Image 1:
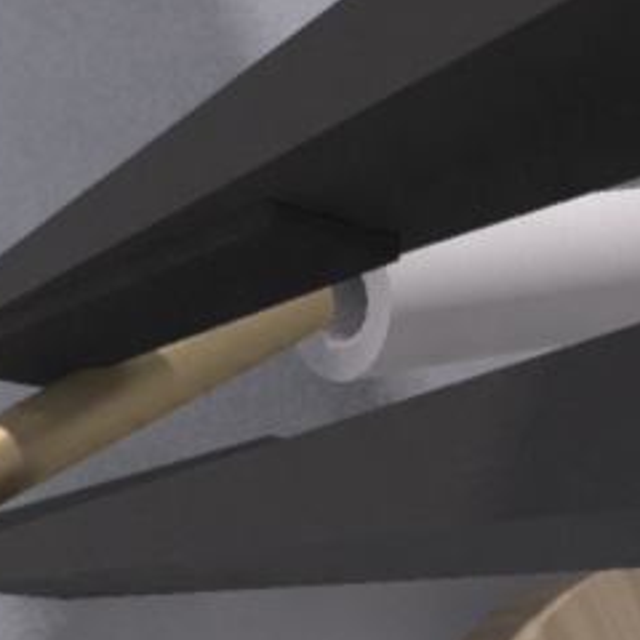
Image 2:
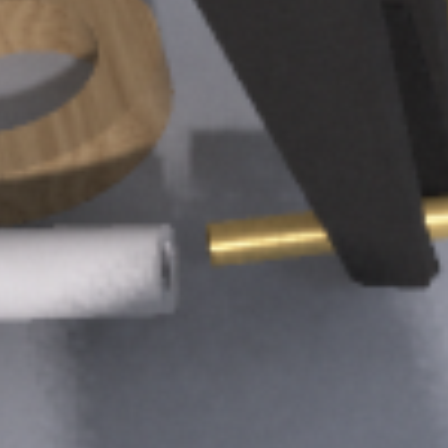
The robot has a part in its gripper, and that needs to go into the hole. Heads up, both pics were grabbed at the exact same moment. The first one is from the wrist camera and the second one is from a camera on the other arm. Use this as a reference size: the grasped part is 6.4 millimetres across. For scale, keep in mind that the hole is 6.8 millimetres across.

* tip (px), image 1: [308, 292]
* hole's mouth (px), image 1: [337, 302]
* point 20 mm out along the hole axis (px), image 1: [151, 327]
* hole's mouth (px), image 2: [168, 268]
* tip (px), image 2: [209, 245]
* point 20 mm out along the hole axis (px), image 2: [303, 263]
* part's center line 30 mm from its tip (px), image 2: [411, 221]
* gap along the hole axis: 7.1 mm
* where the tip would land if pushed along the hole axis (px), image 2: [161, 246]
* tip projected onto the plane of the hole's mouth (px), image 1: [372, 283]
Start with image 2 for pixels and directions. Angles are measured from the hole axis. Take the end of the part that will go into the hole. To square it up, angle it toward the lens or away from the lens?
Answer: Away from the lens
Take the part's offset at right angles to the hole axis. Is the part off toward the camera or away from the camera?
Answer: toward the camera
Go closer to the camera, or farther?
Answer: Farther.
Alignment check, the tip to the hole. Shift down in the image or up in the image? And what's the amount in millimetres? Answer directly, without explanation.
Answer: down, 3.2 mm
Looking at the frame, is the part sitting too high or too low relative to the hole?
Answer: Too high
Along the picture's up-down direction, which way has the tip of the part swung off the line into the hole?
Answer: Downward
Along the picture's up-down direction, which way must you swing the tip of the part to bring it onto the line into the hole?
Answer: Upward
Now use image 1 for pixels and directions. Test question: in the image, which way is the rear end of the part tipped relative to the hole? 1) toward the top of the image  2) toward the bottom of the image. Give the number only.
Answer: 2
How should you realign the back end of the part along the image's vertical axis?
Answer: Tilt it up
